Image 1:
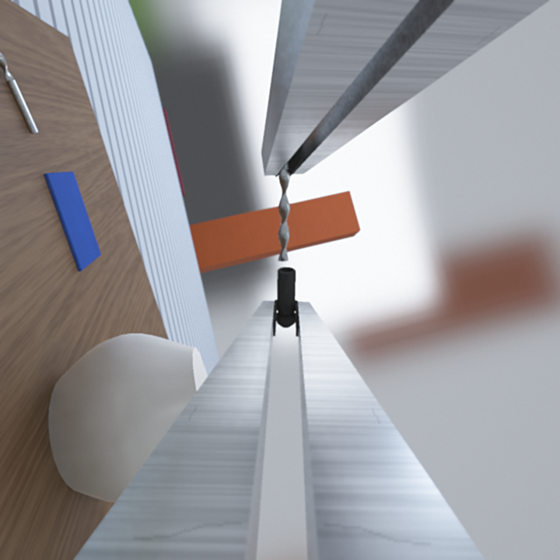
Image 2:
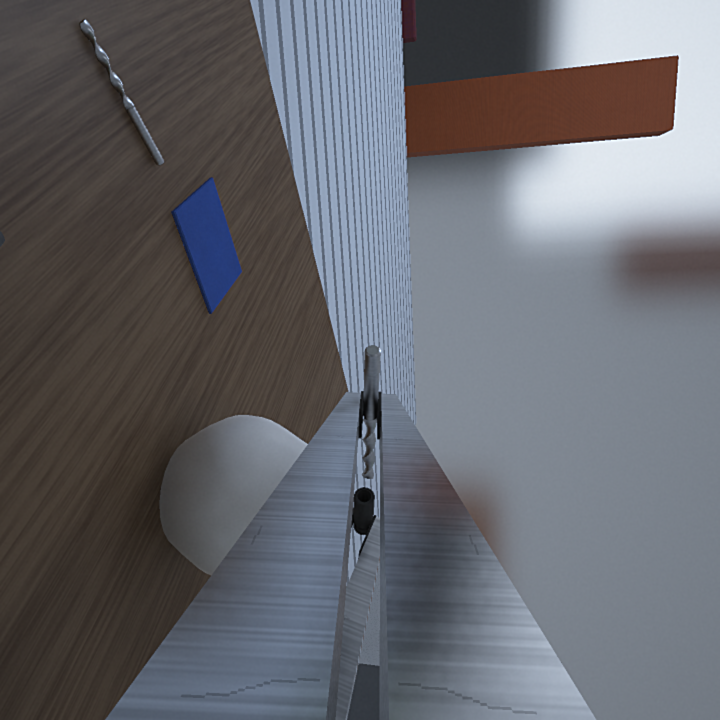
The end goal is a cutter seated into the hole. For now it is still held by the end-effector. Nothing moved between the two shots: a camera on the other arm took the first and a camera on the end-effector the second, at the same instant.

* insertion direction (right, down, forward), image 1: [-0.01, 0.92, 0.40]
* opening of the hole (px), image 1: [286, 269]
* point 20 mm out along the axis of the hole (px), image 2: [365, 464]
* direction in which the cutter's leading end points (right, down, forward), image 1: [-0.01, 0.92, 0.40]
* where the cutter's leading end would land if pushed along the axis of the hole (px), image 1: [283, 262]
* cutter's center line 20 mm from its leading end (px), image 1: [283, 210]
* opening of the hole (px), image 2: [364, 496]
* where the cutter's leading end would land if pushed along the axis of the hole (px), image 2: [367, 477]
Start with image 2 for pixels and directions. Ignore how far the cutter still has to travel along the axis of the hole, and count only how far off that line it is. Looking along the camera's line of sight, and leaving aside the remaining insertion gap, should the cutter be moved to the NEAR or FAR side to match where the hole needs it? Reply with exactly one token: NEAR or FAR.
NEAR
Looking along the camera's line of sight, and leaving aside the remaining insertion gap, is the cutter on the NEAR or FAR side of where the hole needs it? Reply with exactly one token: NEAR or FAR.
FAR
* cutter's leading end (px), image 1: [283, 260]
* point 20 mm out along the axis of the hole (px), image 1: [287, 217]
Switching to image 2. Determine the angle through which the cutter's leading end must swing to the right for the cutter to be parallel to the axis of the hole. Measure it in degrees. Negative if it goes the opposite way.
0
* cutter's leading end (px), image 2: [367, 476]
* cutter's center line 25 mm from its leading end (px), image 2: [369, 435]
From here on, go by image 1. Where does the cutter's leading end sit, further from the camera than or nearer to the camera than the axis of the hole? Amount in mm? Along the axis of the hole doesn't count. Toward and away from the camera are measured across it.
7 mm further
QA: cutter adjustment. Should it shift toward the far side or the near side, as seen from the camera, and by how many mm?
Near side, 7 mm
